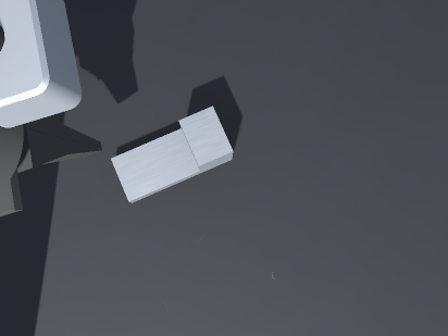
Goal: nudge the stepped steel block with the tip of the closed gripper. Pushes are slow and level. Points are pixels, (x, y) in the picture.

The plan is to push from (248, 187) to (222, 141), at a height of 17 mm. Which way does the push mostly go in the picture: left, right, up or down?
up

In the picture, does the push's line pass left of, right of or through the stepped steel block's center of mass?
Right of it

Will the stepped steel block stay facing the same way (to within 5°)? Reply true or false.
false
